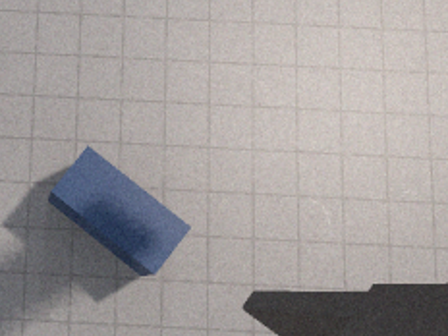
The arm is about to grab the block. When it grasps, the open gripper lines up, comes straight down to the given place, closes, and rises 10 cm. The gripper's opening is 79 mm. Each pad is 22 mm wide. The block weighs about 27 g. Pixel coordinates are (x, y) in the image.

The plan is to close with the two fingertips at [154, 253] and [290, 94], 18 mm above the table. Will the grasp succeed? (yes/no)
no
